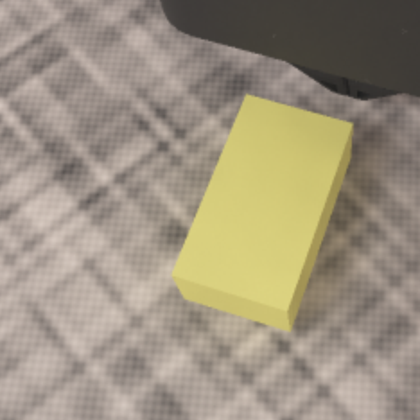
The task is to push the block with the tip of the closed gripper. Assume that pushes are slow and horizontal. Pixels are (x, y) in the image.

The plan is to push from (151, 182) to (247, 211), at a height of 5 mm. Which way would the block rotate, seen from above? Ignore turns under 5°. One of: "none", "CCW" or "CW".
none
